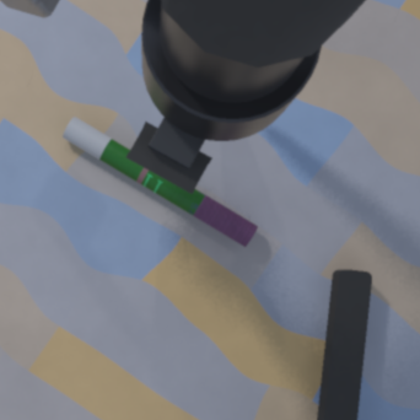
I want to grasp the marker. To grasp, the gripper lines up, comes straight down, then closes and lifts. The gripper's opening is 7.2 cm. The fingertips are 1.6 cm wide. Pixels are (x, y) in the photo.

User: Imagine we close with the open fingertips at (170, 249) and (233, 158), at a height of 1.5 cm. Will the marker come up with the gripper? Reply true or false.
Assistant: false
